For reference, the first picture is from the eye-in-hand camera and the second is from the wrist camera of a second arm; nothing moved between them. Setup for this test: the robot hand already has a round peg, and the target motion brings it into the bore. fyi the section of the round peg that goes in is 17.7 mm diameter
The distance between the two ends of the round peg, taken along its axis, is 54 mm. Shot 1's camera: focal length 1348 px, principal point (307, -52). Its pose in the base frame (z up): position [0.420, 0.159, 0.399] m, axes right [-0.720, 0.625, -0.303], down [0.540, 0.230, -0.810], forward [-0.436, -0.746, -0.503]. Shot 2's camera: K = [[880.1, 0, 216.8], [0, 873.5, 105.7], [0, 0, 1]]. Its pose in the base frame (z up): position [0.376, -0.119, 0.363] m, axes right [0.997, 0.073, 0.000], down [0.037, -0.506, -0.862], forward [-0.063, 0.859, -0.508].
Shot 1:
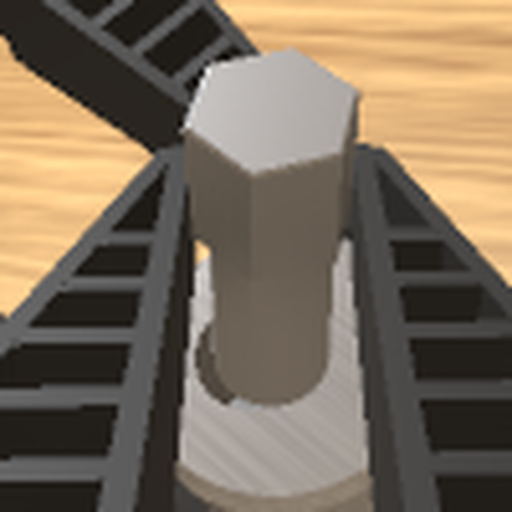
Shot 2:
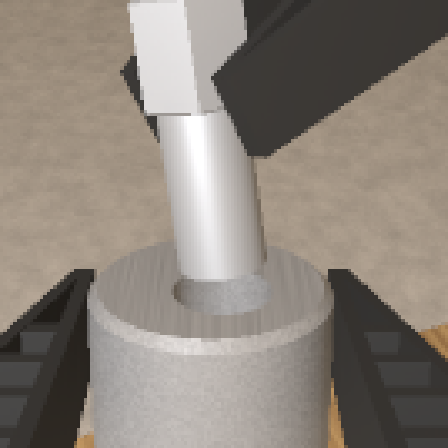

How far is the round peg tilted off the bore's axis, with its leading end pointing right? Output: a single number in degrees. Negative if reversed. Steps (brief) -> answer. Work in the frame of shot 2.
Leading end at (223, 262)
50 mm back along its center line: (188, 15)
If it were straight, that would be at (223, 14)
The difference has a component of 35.4 px left
At about 5.38 px/mm, that's 35.4 / 5.38 = 6.6 mm
Its rear end leans asin(6.6 / 50) = 8° that way, so its leading end points right
So: +8
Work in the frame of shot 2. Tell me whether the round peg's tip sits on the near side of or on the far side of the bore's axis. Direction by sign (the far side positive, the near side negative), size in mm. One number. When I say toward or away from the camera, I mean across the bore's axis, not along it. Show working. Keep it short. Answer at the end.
Shot 2: leading end at (223, 262), bore at (222, 290)
Shot 1: leading end at (271, 354), bore at (256, 352)
Let g be the gap along the axis, d the offset away from shot 2's camera, and s the offset to the right in shot 2
s ≈ 0.2 mm
In shot 2 it looks 5.5 mm out along the axis: 0.89 g + 0.45 d = 5.5
In shot 1 it looks -1.0 mm out along the axis: 0.52 g - 0.72 d - 0.46 s = -1.0
Solving: g = 4.1 mm, d = 4.2 mm
So: +4.2
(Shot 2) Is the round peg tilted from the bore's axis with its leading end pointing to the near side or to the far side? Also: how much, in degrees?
3° to the near side
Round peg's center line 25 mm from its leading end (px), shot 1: (272, 252)
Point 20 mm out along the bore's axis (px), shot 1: (238, 280)
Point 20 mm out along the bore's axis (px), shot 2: (222, 194)
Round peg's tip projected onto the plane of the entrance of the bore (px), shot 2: (223, 281)
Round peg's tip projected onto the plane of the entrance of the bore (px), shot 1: (274, 368)
